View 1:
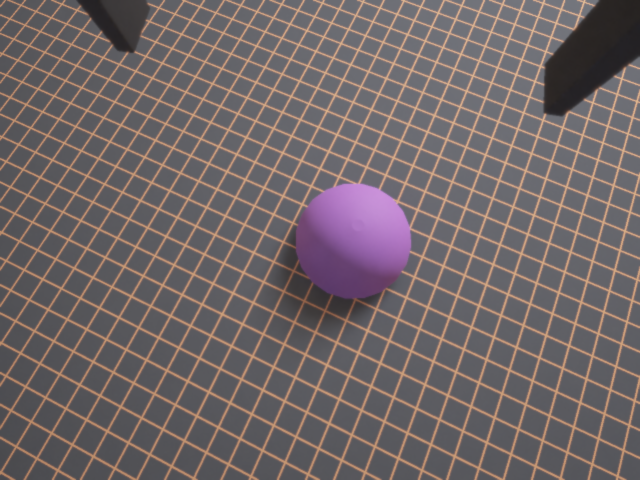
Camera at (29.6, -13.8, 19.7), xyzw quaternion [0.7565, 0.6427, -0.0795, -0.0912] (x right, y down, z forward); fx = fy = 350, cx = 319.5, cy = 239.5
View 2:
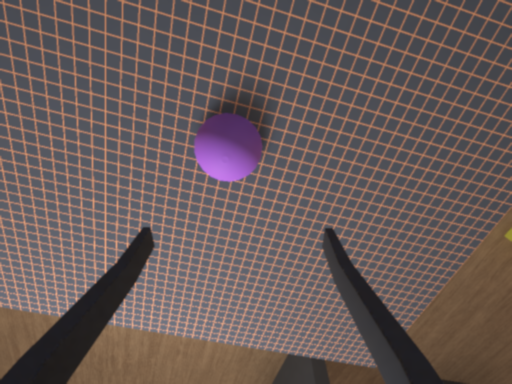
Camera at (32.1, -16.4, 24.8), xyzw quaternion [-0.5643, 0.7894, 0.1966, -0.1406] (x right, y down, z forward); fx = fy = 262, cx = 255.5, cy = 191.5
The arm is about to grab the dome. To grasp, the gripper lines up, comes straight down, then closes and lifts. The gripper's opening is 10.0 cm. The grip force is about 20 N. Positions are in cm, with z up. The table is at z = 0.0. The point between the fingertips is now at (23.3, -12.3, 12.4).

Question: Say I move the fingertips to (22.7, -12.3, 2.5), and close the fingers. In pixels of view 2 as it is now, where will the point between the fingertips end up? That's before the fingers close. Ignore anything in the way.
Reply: (247, 176)

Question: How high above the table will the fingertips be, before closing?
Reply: 2.5 cm

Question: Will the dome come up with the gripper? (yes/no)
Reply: no

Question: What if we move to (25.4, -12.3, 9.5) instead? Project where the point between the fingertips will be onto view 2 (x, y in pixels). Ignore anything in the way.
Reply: (229, 185)

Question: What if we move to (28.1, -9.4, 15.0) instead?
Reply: (134, 209)

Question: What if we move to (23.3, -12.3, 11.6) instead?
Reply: (238, 229)

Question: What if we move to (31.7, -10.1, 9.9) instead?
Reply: (147, 102)

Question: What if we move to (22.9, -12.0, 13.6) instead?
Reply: (234, 258)

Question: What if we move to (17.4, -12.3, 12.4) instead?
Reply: (268, 303)

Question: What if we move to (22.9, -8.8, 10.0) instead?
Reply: (195, 233)

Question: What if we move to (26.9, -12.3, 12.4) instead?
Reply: (214, 185)
